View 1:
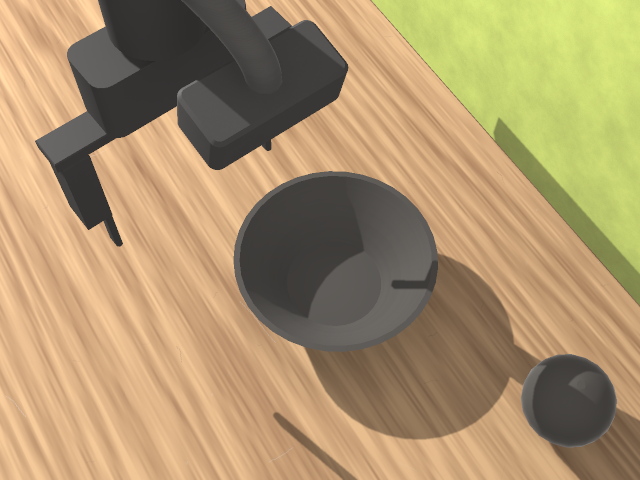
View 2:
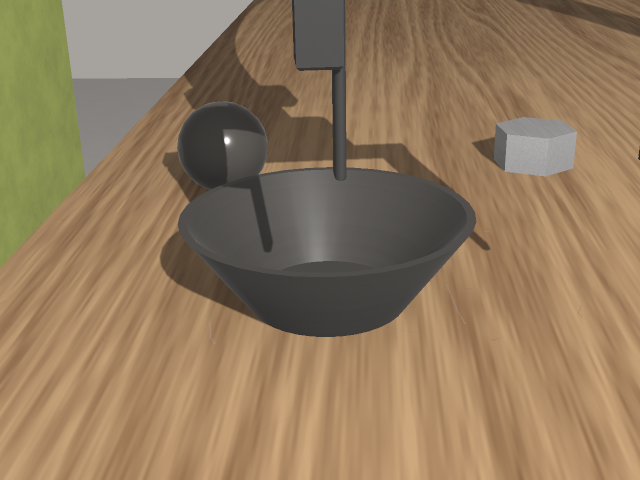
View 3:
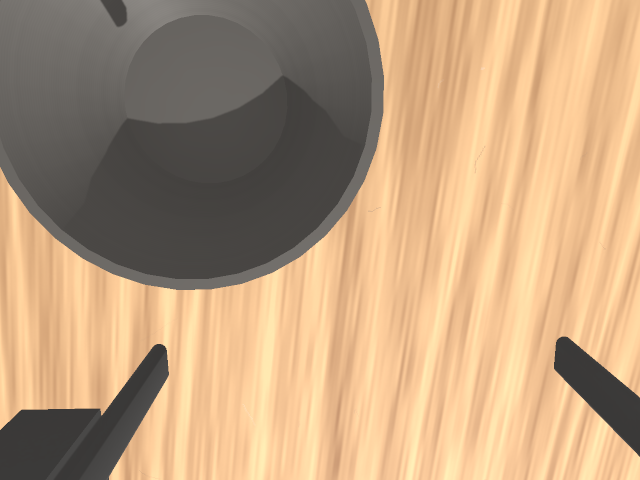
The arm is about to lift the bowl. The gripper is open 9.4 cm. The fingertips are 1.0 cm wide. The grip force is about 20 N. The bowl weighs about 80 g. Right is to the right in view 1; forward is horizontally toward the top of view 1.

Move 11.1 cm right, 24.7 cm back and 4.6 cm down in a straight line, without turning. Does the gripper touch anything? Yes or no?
No
